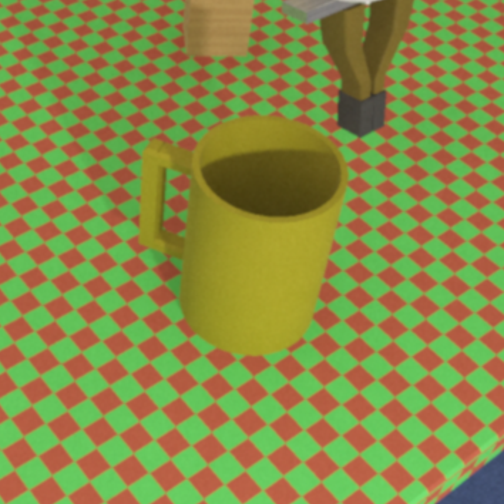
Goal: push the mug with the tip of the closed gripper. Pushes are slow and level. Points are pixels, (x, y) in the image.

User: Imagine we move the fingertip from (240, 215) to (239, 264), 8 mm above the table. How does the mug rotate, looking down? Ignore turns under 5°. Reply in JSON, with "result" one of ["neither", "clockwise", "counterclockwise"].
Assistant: {"result": "neither"}
